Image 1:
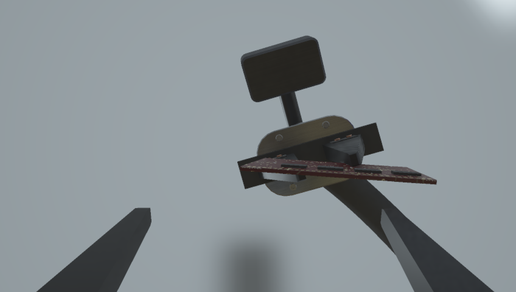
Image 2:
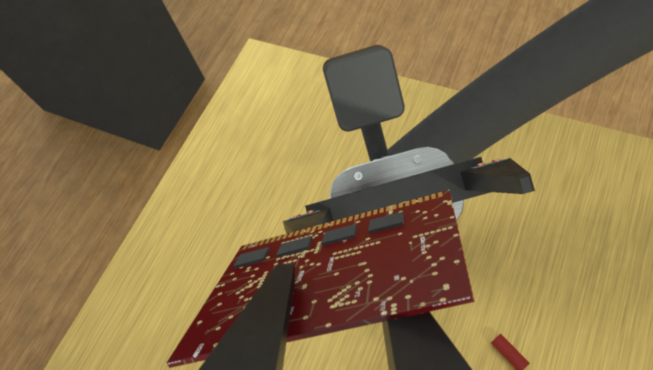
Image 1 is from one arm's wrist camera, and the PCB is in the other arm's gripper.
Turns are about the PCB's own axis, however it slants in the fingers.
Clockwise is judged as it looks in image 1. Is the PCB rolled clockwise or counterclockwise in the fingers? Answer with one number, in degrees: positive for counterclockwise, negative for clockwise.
-19

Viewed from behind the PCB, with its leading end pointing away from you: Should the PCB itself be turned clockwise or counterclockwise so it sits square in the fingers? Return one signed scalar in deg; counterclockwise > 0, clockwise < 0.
-19

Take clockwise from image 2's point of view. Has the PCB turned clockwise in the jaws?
No
